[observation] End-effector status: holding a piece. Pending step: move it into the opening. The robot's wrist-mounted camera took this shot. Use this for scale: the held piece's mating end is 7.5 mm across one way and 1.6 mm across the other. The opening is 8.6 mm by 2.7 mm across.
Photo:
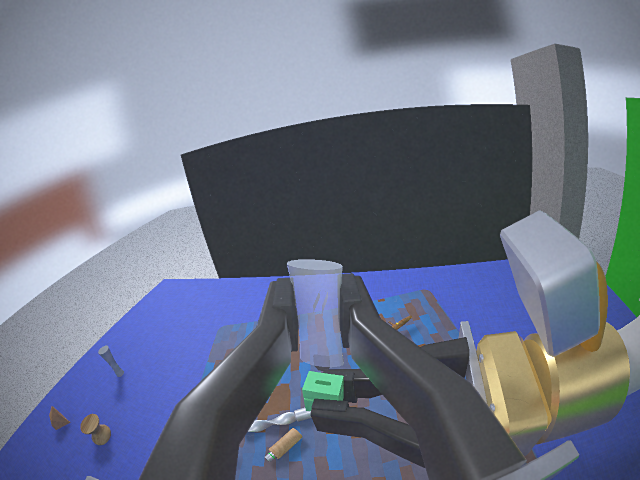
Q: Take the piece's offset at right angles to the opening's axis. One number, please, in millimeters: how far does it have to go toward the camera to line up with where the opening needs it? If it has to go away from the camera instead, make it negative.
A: -5 mm
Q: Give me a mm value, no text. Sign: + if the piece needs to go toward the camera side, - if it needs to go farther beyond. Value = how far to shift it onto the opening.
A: -5
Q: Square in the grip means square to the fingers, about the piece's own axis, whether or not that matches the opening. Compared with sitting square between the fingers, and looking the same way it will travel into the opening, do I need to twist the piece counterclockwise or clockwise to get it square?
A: counterclockwise
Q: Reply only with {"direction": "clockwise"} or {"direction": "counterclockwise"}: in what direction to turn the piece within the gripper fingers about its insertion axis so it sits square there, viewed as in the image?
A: {"direction": "counterclockwise"}
